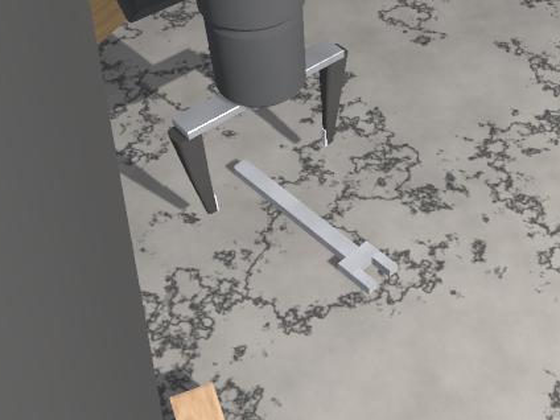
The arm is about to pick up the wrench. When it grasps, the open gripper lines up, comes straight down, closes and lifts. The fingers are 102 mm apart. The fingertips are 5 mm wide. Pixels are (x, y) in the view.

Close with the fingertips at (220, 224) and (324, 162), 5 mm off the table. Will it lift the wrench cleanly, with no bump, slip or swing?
Yes
